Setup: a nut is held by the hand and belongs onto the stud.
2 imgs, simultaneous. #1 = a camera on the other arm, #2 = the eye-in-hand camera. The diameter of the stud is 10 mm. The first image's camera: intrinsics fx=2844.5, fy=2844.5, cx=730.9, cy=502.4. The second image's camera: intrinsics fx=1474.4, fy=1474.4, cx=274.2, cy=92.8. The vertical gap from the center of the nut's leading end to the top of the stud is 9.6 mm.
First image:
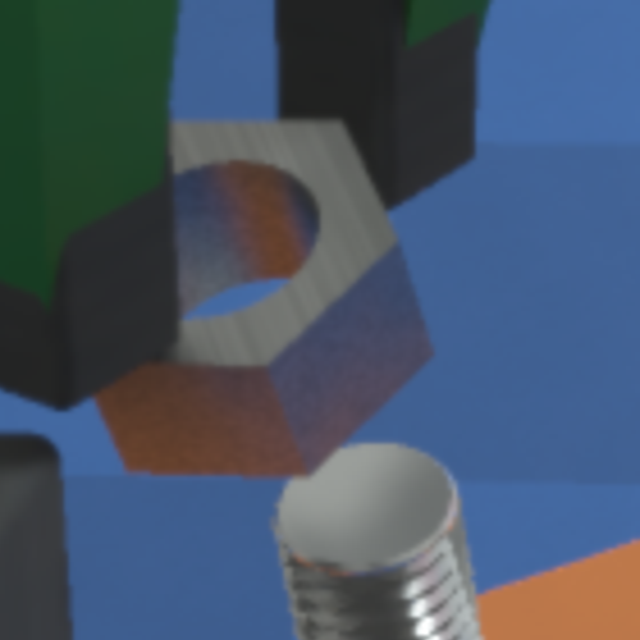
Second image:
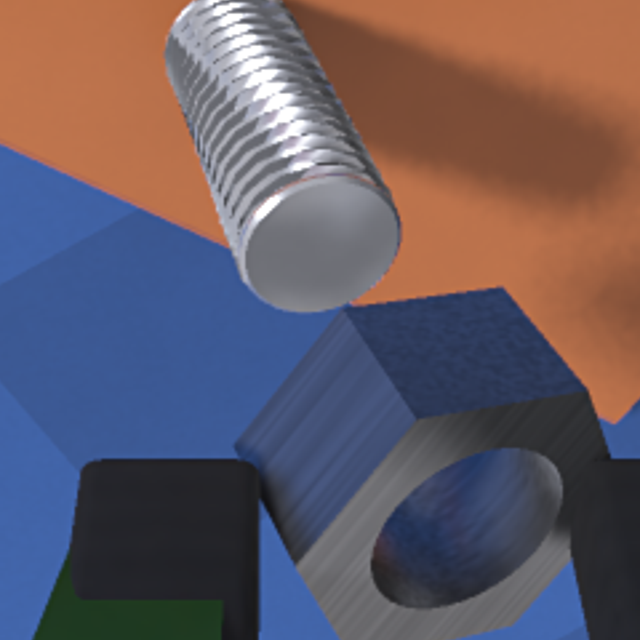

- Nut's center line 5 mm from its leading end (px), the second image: (435, 480)
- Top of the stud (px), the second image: (322, 249)
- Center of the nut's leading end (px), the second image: (392, 414)
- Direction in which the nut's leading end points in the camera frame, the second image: [-0.37, -0.50, 0.78]
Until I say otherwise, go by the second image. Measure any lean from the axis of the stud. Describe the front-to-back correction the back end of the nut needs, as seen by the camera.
Leaning toward the camera
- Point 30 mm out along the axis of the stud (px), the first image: (277, 24)
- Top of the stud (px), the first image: (365, 502)
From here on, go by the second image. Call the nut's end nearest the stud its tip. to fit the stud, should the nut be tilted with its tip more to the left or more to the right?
right
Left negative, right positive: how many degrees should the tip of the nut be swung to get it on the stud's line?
7°
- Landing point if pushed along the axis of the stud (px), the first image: (286, 492)
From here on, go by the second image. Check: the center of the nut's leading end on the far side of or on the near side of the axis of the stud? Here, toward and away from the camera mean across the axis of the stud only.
Far side
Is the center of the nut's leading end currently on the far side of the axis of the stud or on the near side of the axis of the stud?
Far side
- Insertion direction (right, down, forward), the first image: [0.04, 0.71, 0.70]
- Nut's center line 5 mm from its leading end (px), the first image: (232, 287)
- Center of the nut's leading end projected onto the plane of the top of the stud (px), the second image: (342, 302)
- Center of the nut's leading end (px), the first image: (258, 355)
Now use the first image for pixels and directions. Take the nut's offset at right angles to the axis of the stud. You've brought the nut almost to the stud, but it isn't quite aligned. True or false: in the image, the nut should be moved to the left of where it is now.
False
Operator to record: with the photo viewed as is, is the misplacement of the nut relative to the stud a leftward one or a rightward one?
Leftward
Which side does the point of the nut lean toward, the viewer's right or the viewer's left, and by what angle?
The viewer's right, 6°
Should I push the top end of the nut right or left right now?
Right
